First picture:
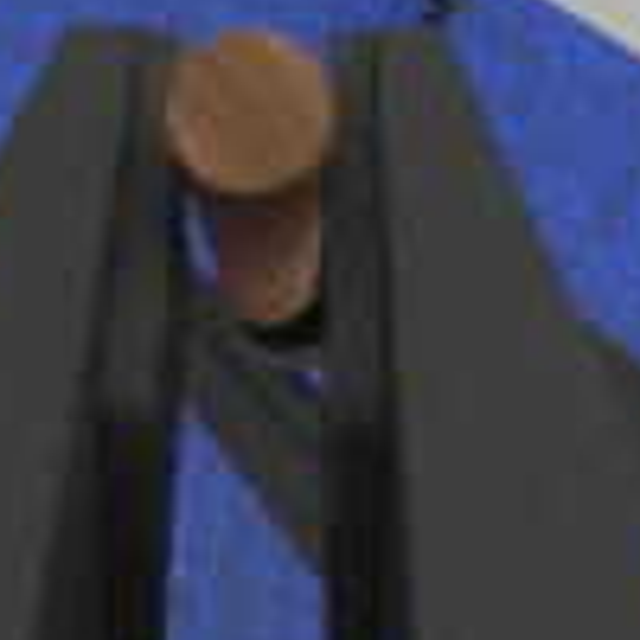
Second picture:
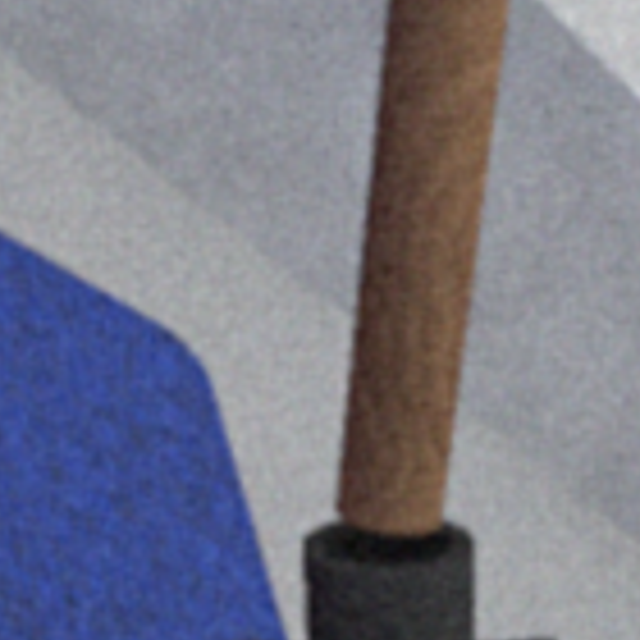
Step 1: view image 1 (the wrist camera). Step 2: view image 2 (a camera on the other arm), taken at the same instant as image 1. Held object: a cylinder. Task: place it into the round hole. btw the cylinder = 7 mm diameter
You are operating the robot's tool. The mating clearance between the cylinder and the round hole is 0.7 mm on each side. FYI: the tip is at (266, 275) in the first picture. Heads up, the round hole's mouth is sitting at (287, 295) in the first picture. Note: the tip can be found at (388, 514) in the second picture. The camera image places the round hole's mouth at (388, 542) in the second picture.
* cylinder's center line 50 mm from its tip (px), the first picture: (257, 180)
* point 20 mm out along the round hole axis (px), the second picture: (381, 222)
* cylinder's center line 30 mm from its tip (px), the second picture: (446, 22)
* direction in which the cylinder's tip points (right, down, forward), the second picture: [-0.13, 0.92, 0.37]
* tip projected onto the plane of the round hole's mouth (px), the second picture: (388, 530)
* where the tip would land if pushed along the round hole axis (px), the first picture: (268, 275)
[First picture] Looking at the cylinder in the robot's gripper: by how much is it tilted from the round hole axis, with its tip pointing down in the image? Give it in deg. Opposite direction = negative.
6
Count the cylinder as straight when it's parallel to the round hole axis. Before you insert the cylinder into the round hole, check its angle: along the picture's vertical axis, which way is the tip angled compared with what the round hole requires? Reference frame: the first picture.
Down
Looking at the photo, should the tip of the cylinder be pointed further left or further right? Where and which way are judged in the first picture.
It should be pointed further right.
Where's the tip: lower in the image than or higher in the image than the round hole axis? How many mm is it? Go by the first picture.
higher, 1 mm
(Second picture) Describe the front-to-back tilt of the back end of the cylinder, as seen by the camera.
Leaning away from the camera
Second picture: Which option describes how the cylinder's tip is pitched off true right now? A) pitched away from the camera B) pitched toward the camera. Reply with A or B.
B
